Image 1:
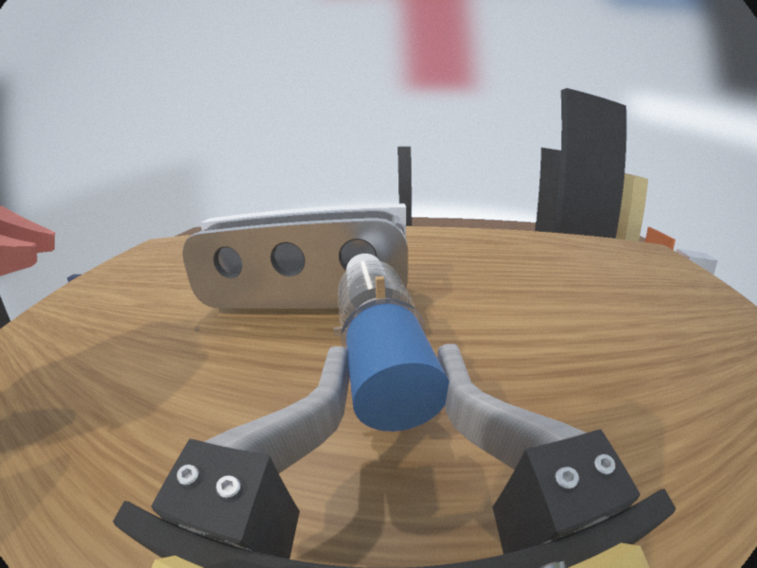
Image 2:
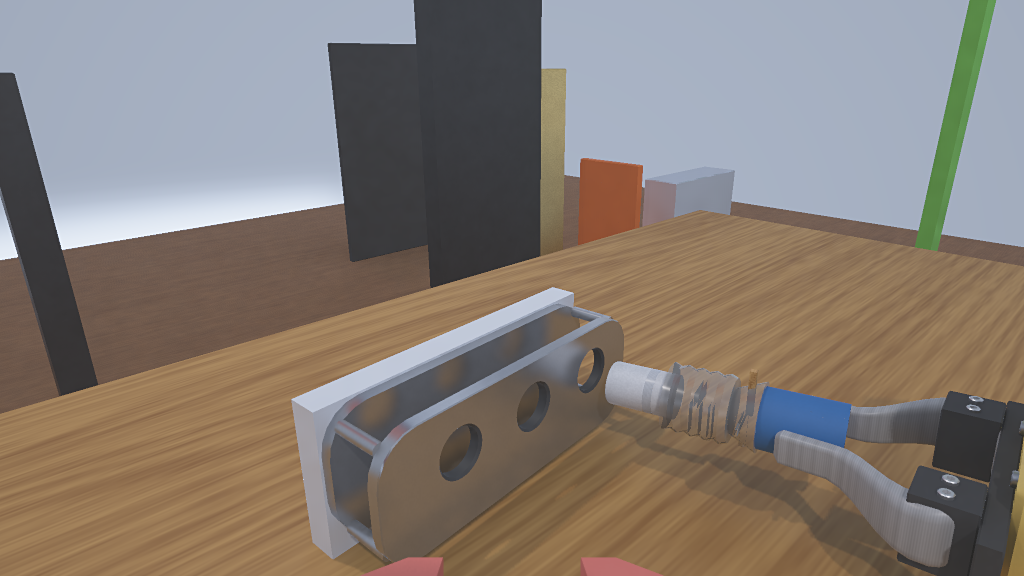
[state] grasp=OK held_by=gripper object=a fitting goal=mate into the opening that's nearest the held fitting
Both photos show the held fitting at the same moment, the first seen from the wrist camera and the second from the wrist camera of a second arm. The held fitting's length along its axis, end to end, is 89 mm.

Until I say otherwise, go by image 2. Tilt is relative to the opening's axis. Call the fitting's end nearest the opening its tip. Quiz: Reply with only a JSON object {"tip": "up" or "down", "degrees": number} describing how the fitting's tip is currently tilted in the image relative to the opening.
{"tip": "down", "degrees": 6}
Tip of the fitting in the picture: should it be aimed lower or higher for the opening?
higher
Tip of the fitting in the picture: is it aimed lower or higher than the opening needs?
lower
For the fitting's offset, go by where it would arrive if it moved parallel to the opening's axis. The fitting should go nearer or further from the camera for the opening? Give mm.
Nearer, 5.5 mm.
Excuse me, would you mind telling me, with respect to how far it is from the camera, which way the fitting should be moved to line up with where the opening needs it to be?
Nearer the camera
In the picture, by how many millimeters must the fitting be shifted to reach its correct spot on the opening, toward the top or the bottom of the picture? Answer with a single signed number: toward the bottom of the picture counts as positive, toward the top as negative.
-1.4 mm
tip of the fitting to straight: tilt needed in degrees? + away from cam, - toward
+7°
